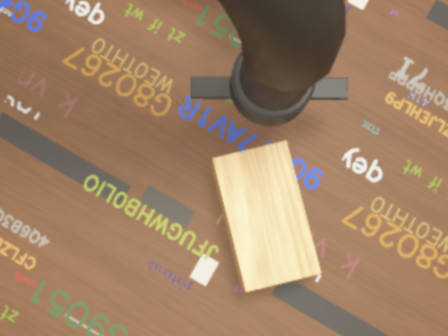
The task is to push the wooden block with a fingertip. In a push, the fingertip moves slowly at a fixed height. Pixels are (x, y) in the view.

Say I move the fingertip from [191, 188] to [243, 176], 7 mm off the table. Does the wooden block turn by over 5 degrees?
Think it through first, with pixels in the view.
In the view, it goes mostly right.
The center of mass is at [263, 217].
The push's line passes above the center of mass.
Pushing right, above the center of mass, turns it clockwise.
Answer: Yes.
